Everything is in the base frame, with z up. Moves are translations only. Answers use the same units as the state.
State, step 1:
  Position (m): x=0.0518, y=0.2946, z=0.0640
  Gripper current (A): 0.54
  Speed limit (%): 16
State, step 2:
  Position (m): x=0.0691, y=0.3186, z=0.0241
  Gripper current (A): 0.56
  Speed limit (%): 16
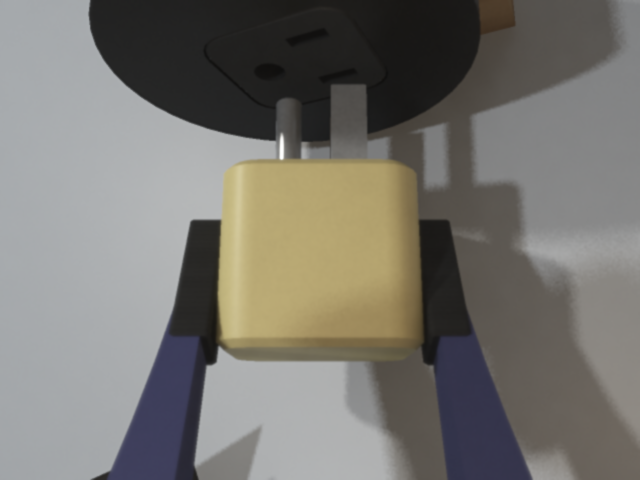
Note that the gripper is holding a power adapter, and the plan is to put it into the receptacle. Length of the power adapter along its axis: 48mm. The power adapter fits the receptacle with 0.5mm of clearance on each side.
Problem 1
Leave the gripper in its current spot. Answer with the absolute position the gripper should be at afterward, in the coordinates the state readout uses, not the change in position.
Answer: x=0.0691, y=0.3186, z=0.0241
